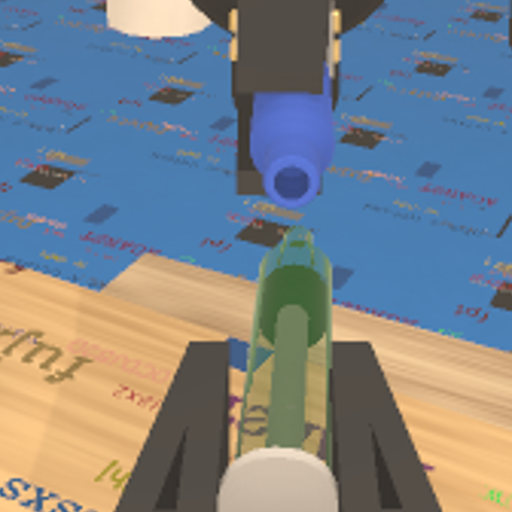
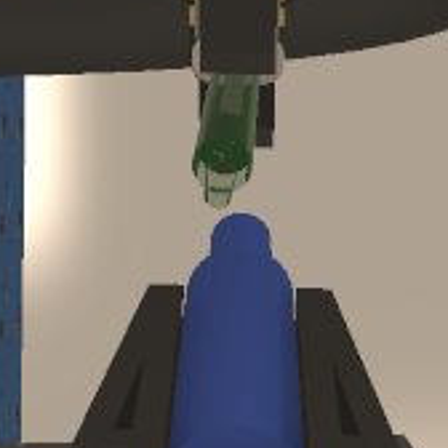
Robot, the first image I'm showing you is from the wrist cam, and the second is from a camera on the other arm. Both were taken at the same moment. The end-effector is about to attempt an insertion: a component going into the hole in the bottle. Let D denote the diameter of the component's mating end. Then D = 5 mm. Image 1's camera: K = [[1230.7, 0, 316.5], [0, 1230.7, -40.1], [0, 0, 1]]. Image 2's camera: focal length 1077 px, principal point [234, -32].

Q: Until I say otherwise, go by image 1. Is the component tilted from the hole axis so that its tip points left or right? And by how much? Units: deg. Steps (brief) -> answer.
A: Tip at [297, 238]
50 mm back along its center line: [284, 445]
If it were straight, that would be at [297, 460]
The difference has a component of 13.3 px left
At about 9.79 px/mm, that's 13.3 / 9.79 = 1.4 mm
Its tail end leans asin(1.4 / 50) = 2° that way, so its tip points right
Answer: 2 degrees right

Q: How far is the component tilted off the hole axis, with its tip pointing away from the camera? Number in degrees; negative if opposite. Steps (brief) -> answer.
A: Tip at [297, 238]
50 mm back along its center line: [284, 445]
If it were straight, that would be at [297, 460]
The difference has a component of 14.6 px toward the camera
At about 8.59 px/mm, that's 14.6 / 8.59 = 1.7 mm
Its tail end leans asin(1.7 / 50) = 2° that way, so its tip points away from the camera
Answer: 2

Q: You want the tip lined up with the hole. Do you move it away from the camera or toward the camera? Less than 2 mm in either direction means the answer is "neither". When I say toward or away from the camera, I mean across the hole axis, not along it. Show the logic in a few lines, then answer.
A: Image 1: tip at [297, 238], hole at [291, 183]
Image 2: tip at [217, 196], hole at [240, 238]
Let g be the gap along the axis, d the offset away from image 1's camera, and s the offset to the right in image 1
s ≈ 0.9 mm
In image 1 it looks 7.7 mm out along the axis: 0.4 g + 0.91 d - 0.01 s = 7.7
In image 2 it looks 6.0 mm out along the axis: 0.49 g + 0.87 s = 6.0
Solving: g = 10.6 mm, d = 3.8 mm
Answer: toward
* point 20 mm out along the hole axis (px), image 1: [291, 244]
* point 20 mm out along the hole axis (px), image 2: [242, 175]
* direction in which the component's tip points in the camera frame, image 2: [-0.05, 0.23, -0.97]
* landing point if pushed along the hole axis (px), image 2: [215, 231]
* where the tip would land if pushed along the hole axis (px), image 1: [297, 206]
